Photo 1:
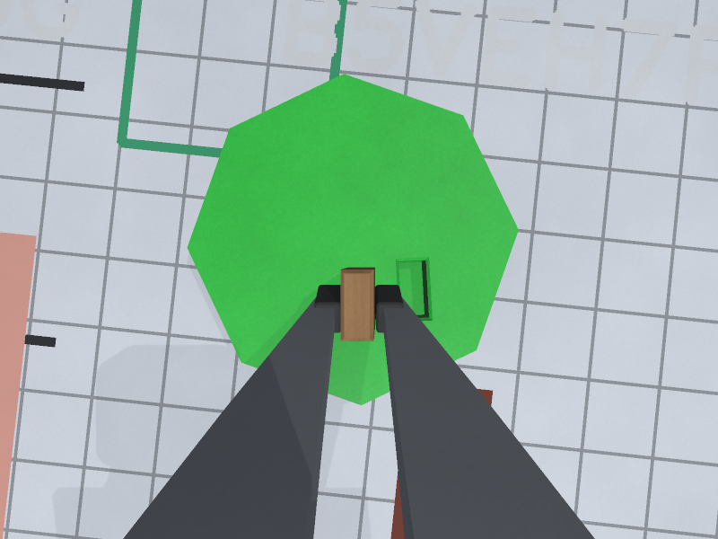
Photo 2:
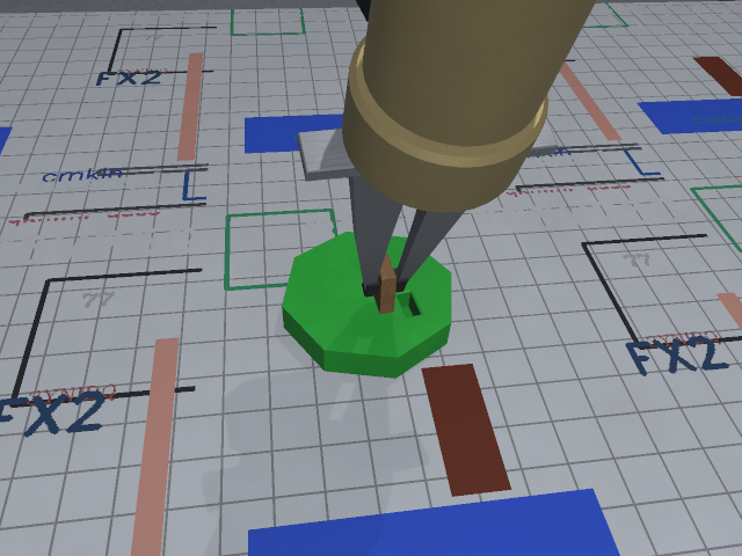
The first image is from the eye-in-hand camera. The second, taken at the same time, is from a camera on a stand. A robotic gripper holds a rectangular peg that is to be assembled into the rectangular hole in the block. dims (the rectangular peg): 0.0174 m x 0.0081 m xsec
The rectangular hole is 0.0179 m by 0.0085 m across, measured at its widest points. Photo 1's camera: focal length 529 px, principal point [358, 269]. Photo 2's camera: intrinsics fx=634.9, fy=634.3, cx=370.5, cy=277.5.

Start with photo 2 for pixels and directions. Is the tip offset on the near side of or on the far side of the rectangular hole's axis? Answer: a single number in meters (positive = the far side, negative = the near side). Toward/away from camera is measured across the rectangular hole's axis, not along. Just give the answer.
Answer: -0.0074
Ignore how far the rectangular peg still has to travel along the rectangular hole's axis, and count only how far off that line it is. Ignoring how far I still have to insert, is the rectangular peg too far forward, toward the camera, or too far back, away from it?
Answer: It's too far forward.
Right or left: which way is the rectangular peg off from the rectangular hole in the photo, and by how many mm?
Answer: Left, 14.5 mm
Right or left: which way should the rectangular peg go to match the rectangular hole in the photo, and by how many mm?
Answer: Right, 14.5 mm
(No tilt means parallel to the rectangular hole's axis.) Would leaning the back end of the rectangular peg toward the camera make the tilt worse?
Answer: Yes
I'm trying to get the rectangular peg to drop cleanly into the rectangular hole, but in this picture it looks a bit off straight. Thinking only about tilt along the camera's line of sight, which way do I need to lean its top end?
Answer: Away from the camera
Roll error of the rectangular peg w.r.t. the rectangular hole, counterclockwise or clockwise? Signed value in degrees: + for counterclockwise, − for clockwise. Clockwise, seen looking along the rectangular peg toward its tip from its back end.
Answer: -3
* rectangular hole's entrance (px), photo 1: [414, 289]
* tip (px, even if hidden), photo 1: [361, 296]
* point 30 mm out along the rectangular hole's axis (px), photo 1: [425, 292]
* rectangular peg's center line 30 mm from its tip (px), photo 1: [356, 305]
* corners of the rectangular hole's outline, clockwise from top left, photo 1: [398, 261], [426, 259], [429, 317], [401, 319]
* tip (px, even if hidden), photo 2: [382, 302]
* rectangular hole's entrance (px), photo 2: [408, 303]
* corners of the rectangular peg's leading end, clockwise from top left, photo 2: [374, 293], [384, 291], [391, 311], [381, 313]
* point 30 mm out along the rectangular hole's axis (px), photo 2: [413, 266]
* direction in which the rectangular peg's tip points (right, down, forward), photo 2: [-0.02, 0.67, 0.74]
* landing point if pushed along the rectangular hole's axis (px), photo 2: [382, 310]
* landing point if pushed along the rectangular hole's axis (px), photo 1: [361, 295]
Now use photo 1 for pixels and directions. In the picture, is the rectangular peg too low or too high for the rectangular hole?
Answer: It's too low in the picture.
